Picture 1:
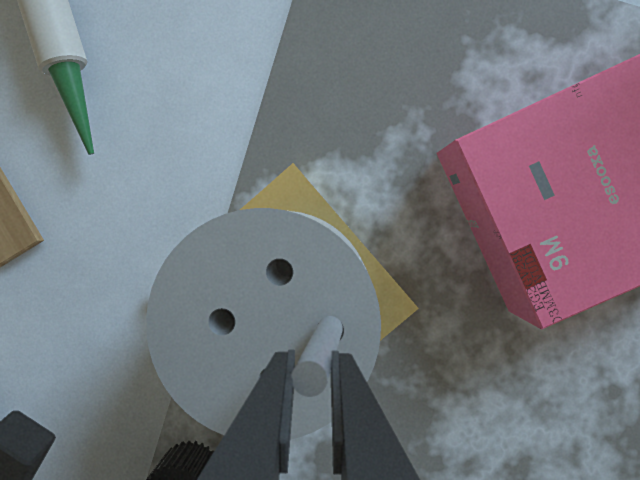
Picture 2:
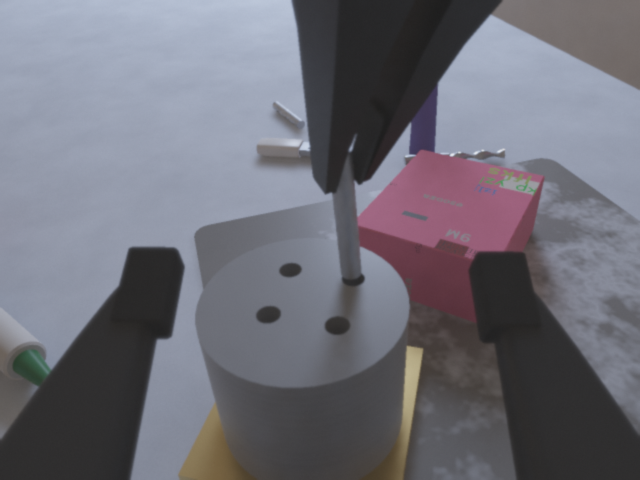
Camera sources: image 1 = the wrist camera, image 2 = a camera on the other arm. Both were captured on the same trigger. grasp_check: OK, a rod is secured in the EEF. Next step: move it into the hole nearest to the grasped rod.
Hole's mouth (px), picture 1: [330, 330]
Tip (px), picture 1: [330, 328]
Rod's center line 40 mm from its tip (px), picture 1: [311, 372]
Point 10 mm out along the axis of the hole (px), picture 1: [329, 339]
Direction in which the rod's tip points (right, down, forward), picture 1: [0.11, -0.04, 0.99]
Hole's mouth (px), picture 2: [353, 278]
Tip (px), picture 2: [351, 272]
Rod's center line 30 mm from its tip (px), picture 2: [343, 192]
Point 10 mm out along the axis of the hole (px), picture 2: [352, 253]
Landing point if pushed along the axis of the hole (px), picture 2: [351, 276]
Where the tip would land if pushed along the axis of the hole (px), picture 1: [330, 326]

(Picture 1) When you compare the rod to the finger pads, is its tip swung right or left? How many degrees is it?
Right, 6 deg

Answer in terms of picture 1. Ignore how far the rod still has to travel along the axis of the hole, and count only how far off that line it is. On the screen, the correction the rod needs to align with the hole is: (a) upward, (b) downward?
(b) downward

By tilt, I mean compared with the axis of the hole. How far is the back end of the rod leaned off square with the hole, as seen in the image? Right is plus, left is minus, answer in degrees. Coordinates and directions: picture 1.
-4°

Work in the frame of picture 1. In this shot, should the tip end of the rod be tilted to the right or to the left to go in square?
It should be tilted to the left.
